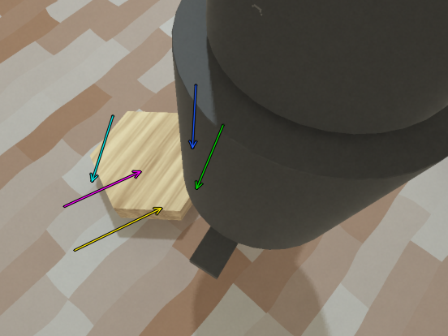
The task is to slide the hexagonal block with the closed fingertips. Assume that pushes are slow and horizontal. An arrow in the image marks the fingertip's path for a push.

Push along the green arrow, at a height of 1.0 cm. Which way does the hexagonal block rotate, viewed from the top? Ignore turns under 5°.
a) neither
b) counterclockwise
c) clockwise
c
